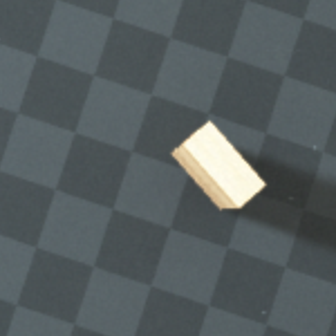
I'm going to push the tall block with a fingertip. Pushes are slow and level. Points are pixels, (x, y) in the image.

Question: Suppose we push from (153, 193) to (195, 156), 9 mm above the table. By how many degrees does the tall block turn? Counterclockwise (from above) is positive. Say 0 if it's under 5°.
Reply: -24
